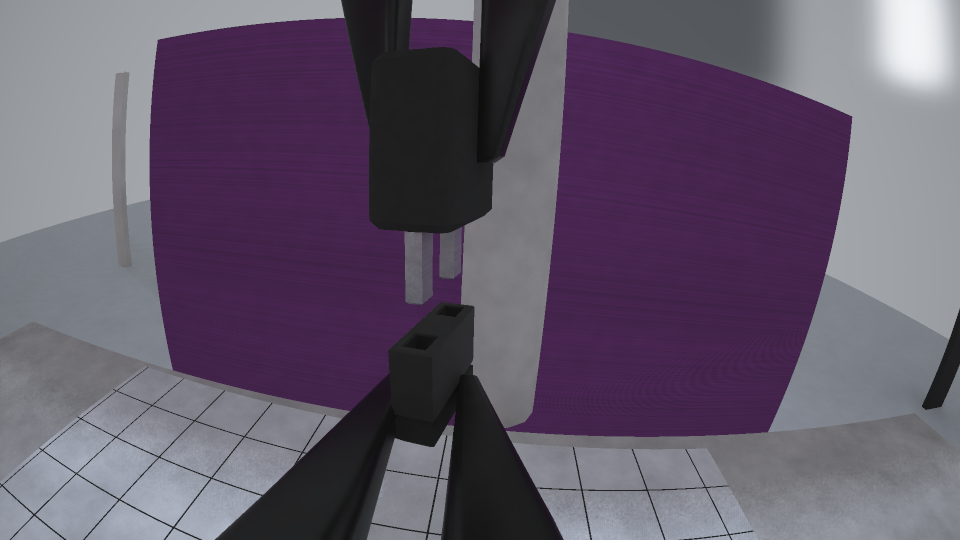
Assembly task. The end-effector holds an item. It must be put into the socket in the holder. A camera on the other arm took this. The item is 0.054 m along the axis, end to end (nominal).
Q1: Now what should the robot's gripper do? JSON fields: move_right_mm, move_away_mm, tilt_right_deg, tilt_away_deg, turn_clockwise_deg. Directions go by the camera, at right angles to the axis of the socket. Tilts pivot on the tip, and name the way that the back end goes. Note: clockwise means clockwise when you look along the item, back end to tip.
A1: {"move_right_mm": 0.0, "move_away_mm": 0.0, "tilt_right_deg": 0, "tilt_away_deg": 0, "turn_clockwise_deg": 0}
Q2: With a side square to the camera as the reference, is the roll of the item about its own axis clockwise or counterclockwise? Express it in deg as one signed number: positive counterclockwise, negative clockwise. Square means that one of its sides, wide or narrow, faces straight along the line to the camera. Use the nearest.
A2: -20
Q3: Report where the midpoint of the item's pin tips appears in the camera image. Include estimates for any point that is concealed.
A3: [436, 287]
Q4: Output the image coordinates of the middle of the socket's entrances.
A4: [436, 324]
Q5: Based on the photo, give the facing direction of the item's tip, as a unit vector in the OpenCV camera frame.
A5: [-0.03, 0.97, 0.25]
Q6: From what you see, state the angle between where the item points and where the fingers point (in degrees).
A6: 0°
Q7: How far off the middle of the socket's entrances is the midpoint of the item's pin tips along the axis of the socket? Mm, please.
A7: 10.0 mm
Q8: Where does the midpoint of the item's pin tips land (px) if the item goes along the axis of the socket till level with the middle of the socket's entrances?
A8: [436, 324]
